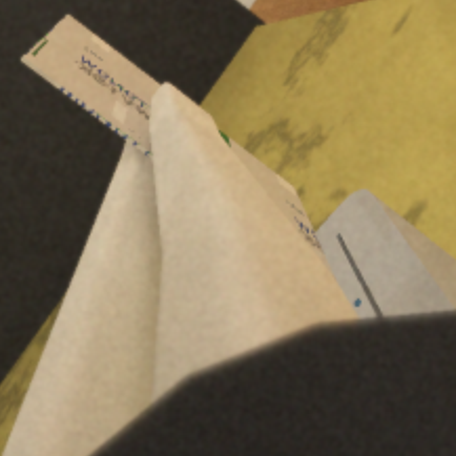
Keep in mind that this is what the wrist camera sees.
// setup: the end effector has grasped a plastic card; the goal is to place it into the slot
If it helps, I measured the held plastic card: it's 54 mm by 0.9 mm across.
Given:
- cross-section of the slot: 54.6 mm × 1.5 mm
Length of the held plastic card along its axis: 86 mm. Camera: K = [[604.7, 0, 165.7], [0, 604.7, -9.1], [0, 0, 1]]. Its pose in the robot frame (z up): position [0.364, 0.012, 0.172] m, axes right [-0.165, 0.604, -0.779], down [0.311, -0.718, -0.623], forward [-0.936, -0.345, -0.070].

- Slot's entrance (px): (367, 292)
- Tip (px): (314, 235)
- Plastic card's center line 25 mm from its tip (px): (239, 178)
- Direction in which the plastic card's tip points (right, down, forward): [0.79, 0.61, 0.07]
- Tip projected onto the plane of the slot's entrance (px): (356, 268)
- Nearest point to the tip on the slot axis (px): (323, 258)
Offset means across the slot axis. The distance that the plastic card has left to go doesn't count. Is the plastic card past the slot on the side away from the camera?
Yes
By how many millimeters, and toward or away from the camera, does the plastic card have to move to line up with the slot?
10 mm toward the camera.
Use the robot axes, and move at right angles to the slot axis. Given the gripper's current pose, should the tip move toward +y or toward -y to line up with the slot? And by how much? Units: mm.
+y, 2 mm
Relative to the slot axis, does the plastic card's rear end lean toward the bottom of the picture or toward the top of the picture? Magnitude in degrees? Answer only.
Down, 1°
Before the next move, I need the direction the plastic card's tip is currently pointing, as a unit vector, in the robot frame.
[0.00, 0.01, -1.00]
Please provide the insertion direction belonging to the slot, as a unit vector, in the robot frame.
[0.00, 0.00, -1.00]
